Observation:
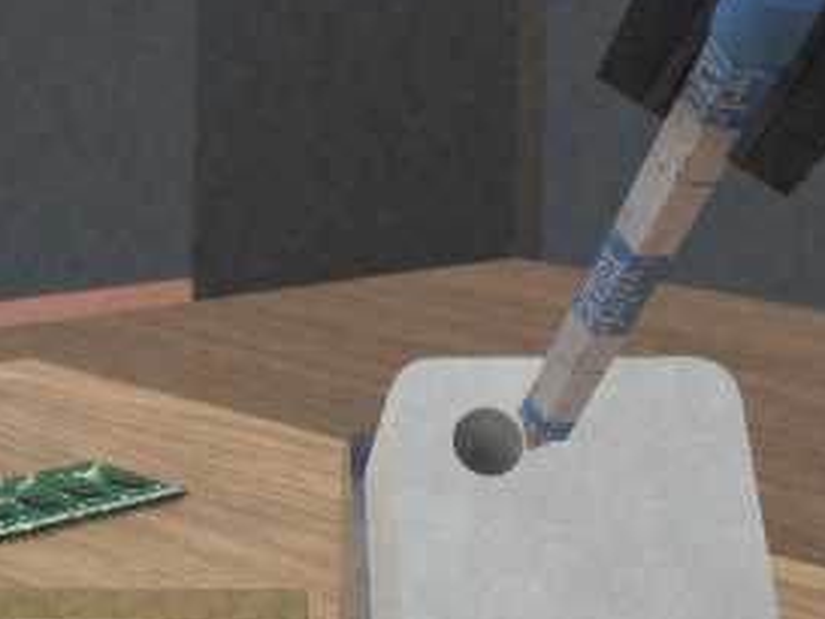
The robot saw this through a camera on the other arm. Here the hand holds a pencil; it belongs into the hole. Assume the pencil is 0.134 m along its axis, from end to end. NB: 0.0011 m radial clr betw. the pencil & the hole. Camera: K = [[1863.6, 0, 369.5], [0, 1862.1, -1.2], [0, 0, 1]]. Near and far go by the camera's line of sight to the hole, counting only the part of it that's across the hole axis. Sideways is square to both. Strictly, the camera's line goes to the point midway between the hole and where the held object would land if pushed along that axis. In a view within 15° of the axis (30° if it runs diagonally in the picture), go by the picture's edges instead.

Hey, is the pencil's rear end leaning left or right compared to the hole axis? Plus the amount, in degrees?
1° right
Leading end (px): [530, 447]
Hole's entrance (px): [488, 441]
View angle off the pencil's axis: 24°
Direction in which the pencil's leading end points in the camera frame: [-0.12, 0.56, 0.82]
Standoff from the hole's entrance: 8 mm
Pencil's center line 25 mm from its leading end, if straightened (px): [561, 386]
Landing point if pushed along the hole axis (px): [521, 464]
